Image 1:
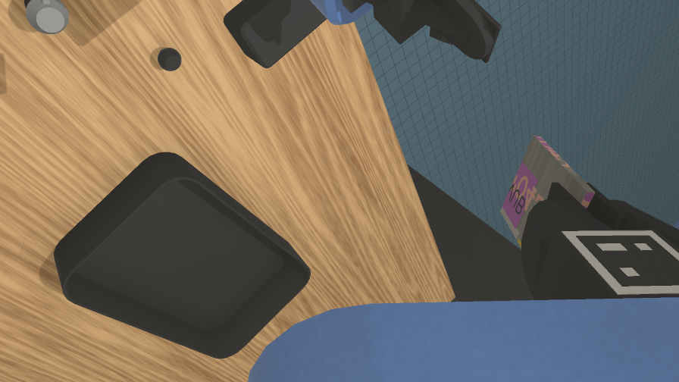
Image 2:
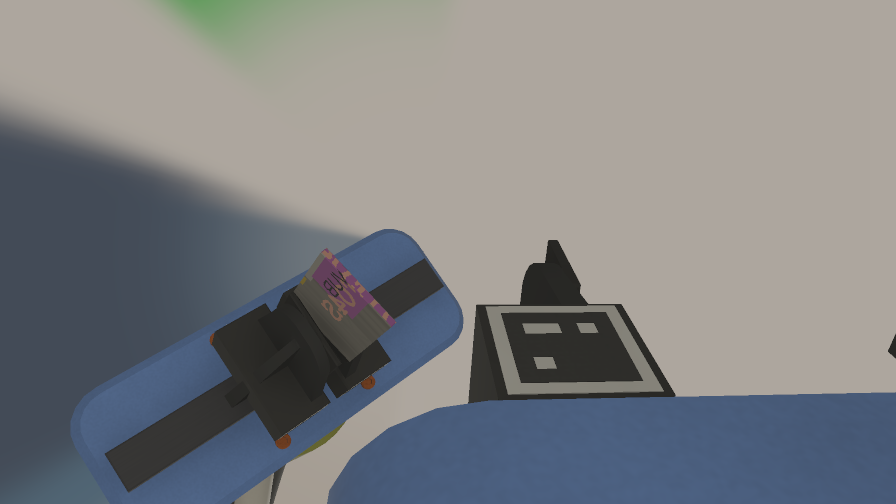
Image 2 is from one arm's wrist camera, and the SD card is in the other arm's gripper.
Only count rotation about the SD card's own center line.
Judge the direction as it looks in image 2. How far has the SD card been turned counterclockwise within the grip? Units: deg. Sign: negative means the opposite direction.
10
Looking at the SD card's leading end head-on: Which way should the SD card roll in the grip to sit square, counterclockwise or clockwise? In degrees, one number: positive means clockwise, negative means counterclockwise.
10
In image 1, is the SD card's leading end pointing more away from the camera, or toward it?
away
